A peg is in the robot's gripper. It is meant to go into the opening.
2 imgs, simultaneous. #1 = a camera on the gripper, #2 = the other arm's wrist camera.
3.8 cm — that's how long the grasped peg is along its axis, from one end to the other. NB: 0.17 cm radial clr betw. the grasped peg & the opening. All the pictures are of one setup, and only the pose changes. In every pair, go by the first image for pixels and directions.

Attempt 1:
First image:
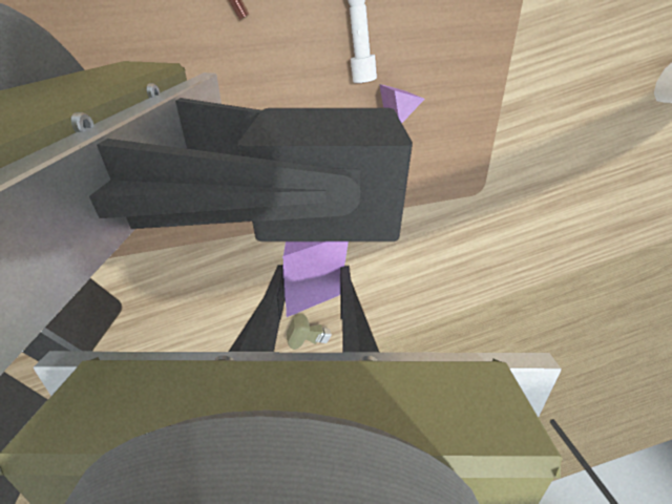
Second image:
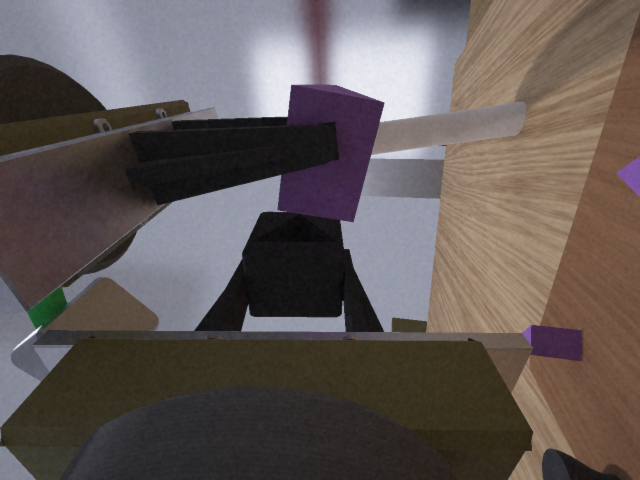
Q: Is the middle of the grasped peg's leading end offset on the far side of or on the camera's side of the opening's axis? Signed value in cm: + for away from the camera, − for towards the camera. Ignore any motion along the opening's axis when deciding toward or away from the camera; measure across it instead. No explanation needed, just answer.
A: 0.8

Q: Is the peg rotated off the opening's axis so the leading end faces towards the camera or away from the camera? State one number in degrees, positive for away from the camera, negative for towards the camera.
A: -10
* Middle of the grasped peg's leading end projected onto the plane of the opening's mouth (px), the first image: x=306, y=198

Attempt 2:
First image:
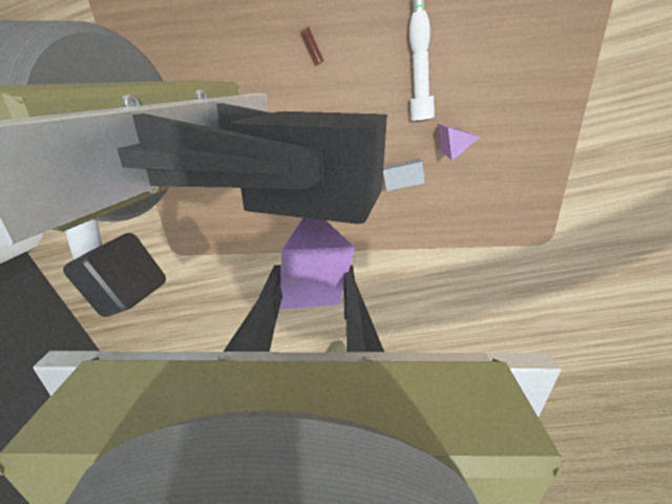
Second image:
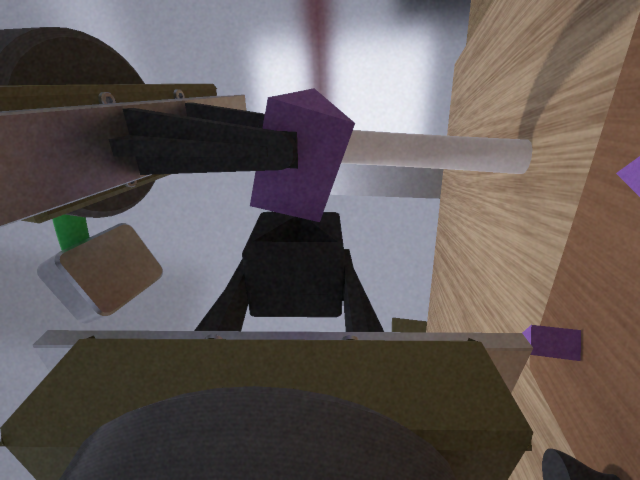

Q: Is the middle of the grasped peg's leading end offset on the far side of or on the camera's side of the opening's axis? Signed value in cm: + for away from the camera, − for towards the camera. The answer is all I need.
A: -0.3

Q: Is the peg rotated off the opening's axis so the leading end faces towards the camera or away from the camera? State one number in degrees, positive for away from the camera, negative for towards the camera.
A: -20
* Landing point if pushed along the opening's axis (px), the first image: x=315, y=201

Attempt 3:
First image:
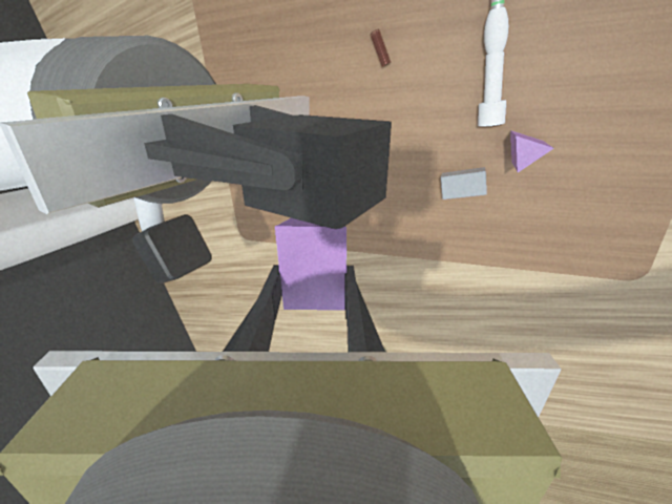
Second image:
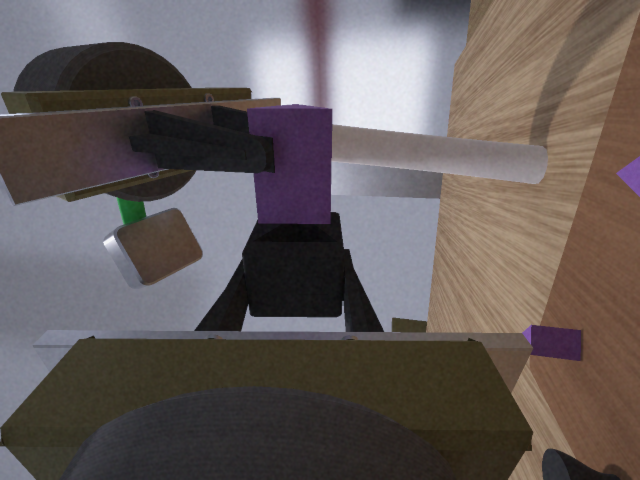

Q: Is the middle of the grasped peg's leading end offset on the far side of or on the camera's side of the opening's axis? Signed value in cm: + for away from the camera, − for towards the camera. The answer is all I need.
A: 0.2

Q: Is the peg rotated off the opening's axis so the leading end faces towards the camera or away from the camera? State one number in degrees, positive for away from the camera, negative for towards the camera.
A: 0
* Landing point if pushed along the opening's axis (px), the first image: x=311, y=199

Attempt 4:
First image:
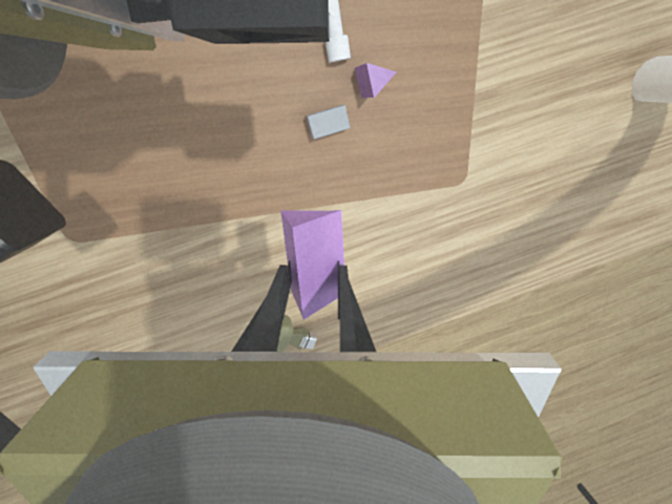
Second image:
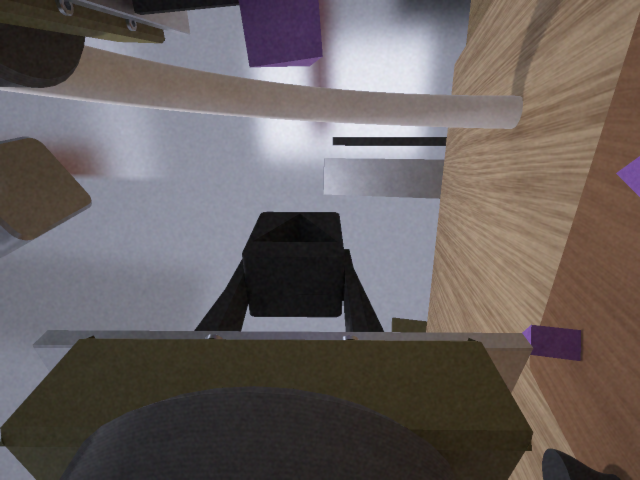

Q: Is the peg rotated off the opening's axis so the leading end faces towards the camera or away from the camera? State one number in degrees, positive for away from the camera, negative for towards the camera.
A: 6
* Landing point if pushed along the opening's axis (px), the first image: x=293, y=36

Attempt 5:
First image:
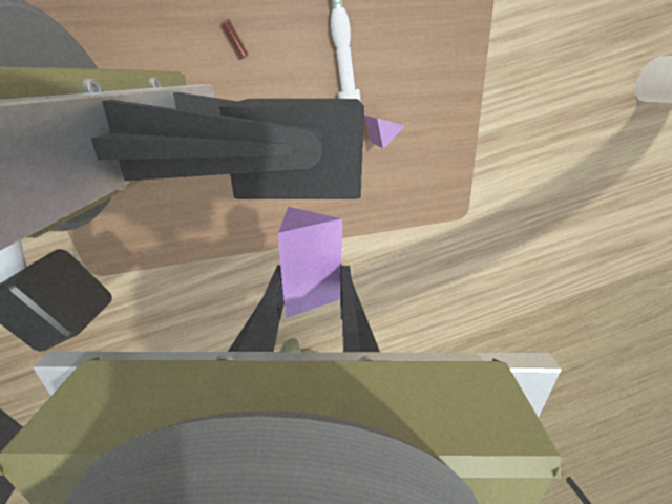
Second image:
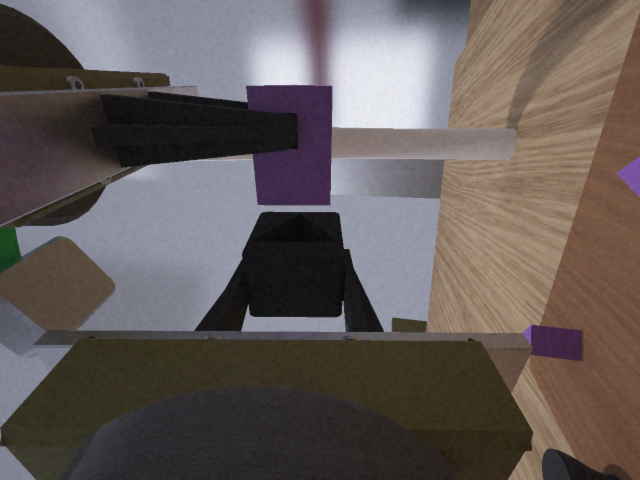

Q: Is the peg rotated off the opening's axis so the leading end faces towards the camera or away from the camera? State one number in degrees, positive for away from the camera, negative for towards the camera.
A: 0
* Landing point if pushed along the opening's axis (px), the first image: x=301, y=182

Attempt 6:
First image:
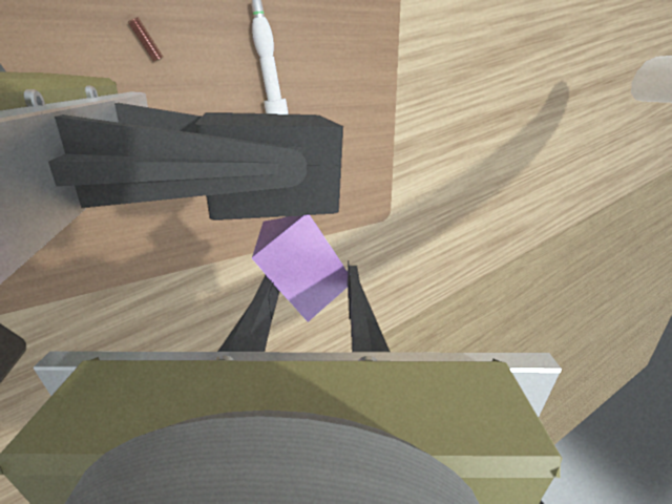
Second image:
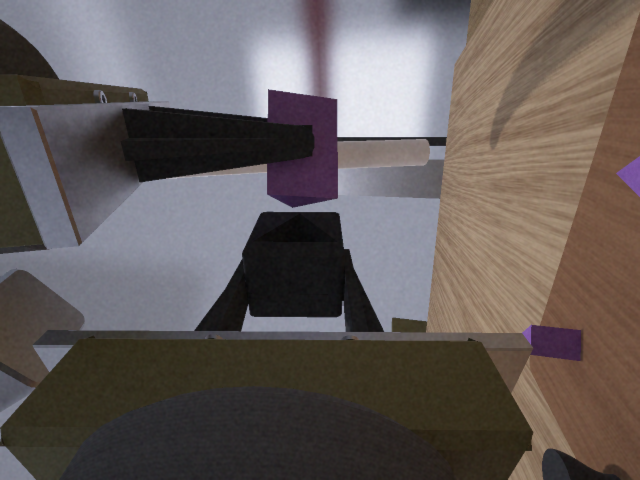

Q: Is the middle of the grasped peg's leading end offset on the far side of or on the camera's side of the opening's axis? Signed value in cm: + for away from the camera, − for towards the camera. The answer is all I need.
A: 0.1

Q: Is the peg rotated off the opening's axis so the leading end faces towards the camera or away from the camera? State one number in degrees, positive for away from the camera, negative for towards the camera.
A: -2
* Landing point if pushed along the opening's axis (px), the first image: x=272, y=197
